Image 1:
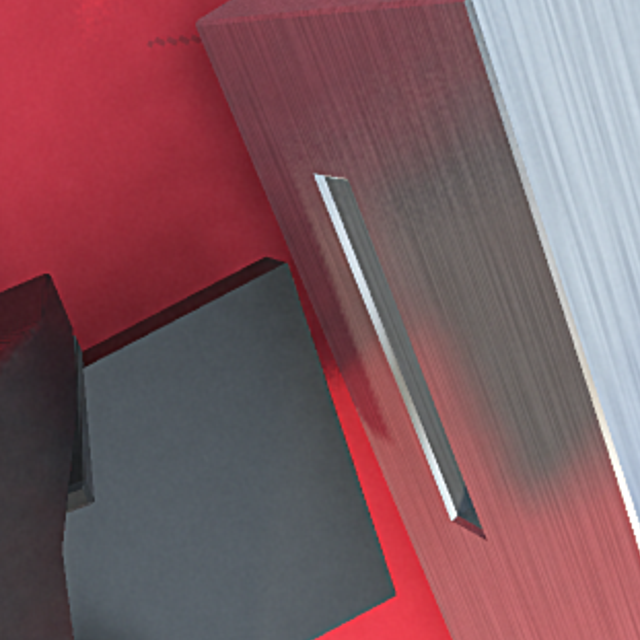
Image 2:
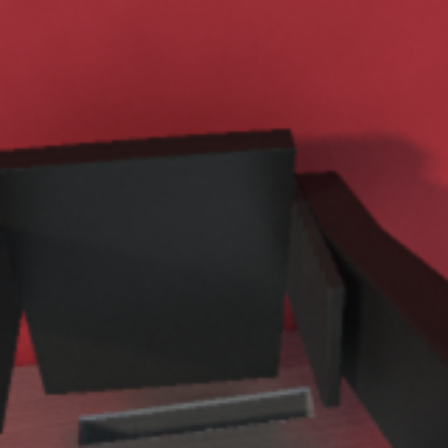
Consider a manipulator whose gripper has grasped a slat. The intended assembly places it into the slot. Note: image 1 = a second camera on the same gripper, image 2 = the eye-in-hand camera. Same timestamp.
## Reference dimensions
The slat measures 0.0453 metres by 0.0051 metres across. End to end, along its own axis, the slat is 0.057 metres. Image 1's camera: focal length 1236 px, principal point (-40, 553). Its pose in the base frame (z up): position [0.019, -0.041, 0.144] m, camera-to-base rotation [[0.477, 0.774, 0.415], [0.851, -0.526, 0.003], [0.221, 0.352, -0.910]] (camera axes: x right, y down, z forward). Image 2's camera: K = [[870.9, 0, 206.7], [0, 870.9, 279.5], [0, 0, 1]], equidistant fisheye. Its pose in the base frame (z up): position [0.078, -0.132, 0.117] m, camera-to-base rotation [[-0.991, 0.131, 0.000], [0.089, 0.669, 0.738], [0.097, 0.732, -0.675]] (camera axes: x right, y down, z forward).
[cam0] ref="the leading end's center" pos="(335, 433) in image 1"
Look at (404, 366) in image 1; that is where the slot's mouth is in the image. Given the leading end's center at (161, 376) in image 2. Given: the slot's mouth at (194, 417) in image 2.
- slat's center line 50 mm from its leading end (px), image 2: (144, 181)
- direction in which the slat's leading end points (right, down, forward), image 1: [0.89, -0.46, 0.03]

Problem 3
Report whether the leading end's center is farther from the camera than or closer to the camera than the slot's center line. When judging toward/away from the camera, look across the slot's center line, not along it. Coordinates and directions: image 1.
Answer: farther

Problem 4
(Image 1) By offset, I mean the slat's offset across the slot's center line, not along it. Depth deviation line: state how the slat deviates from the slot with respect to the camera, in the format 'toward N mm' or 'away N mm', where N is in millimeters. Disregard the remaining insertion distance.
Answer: away 6.7 mm

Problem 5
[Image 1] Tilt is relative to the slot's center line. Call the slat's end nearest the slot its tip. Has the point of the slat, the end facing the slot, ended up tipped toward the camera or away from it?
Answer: Away from it

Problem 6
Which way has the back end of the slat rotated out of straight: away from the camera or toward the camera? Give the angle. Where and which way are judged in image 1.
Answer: Toward the camera, 2°

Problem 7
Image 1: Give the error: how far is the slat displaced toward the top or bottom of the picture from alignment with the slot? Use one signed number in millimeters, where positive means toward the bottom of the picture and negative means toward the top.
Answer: +2.4 mm

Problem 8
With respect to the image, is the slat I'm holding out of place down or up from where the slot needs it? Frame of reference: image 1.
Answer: down
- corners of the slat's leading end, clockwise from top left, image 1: (267, 255), (288, 261), (397, 595), (376, 579)
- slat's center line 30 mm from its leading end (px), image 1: (111, 551)
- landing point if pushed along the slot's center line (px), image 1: (397, 395)
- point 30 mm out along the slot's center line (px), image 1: (178, 506)
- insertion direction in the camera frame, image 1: [0.85, -0.53, 0.00]
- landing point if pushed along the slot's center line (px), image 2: (166, 401)
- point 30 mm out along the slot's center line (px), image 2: (177, 322)
